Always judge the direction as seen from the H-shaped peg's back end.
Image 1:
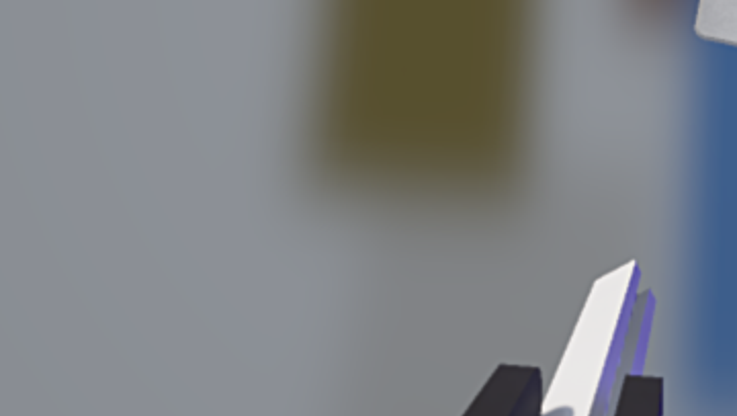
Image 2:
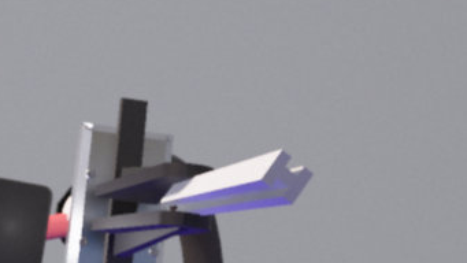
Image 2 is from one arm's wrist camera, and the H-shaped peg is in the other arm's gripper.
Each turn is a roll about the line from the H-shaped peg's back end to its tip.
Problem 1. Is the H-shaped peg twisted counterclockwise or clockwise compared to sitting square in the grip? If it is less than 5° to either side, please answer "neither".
counterclockwise

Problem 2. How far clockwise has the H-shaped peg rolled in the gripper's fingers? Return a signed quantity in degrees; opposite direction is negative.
-31
